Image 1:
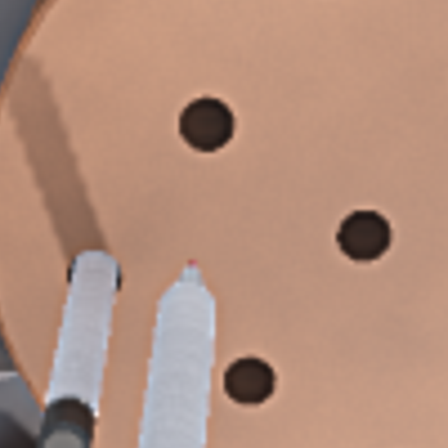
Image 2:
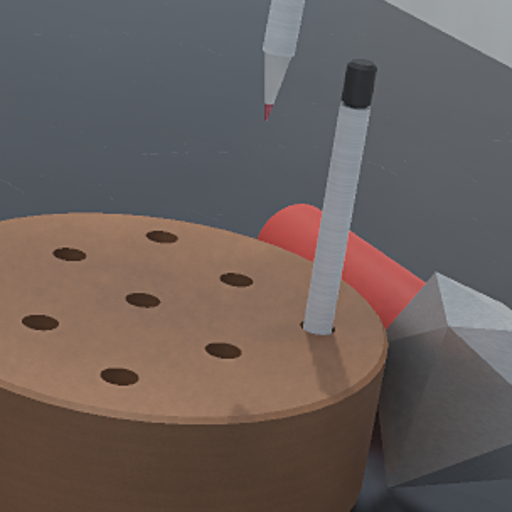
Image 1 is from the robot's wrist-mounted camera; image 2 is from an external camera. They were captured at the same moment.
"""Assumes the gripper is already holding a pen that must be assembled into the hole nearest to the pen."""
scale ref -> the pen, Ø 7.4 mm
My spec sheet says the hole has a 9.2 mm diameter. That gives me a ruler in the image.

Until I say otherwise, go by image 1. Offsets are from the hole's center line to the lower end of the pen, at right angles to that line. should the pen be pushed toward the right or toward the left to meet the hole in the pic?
toward the right

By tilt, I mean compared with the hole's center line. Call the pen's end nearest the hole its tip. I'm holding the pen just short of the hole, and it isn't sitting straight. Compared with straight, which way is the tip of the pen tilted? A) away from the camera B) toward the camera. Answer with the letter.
B

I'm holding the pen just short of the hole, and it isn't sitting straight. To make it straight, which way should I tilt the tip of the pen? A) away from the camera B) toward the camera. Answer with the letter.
A

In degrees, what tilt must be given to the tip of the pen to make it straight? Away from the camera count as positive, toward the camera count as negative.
+3°

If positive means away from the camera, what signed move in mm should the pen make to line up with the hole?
-3.2 mm

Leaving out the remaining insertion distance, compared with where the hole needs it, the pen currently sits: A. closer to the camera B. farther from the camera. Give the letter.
B

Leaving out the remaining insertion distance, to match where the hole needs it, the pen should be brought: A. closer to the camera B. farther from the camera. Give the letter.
A
